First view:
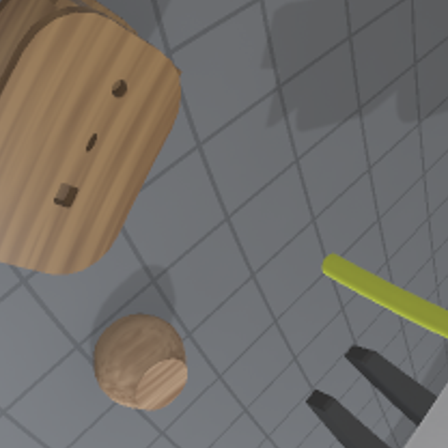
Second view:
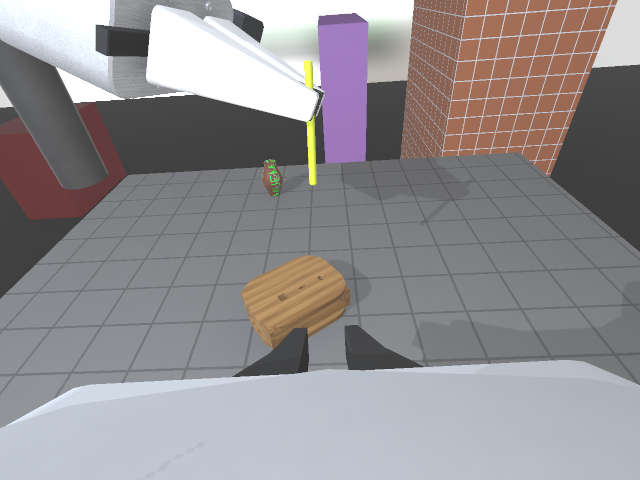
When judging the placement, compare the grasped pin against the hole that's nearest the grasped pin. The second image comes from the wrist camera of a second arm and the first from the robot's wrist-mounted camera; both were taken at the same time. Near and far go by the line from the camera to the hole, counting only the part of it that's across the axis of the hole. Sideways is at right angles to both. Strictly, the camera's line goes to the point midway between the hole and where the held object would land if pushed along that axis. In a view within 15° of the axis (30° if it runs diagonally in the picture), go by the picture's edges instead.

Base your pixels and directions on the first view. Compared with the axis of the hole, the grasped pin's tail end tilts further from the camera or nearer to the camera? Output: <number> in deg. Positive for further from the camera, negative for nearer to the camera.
-8
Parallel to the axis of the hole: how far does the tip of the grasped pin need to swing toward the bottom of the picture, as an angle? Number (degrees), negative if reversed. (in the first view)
-5
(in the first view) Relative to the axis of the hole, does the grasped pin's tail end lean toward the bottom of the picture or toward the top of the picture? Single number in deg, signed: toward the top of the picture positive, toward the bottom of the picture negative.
5
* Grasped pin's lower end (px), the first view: [327, 262]
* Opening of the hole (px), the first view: [120, 88]
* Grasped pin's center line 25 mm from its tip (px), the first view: [436, 319]
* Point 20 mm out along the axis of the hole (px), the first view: [160, 127]
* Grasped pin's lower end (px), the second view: [313, 184]
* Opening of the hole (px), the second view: [320, 277]
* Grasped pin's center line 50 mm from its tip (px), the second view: [309, 92]
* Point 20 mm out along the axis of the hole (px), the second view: [319, 256]
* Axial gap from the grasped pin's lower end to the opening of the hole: 75 mm
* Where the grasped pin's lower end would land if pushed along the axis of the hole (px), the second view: [321, 277]
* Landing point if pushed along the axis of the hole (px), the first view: [120, 88]
